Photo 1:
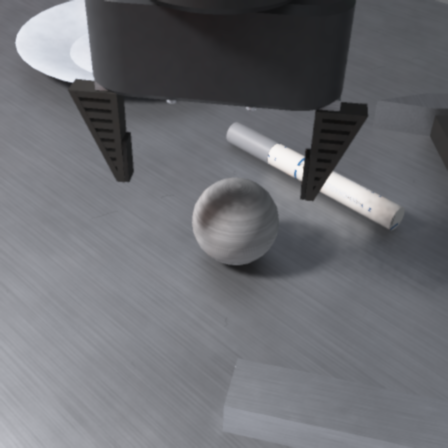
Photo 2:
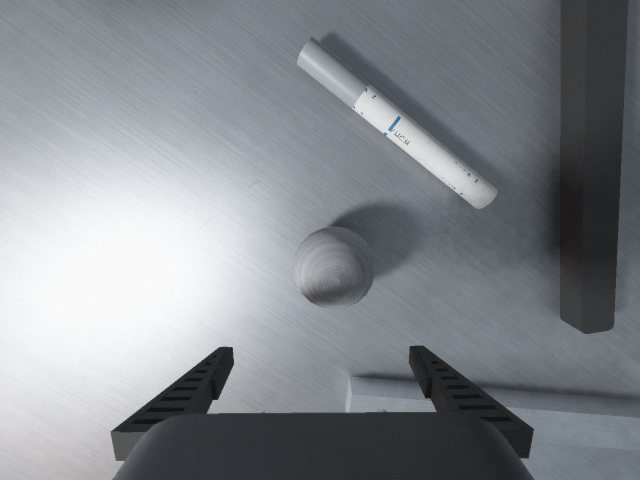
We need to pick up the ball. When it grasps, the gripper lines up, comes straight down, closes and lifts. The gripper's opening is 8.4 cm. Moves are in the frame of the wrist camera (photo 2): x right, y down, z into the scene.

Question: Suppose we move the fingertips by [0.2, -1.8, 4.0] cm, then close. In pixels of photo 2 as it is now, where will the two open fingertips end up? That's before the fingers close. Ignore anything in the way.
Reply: [255, 300] and [392, 299]

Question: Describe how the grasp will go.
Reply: A finger catches its edge, and pushes it aside.
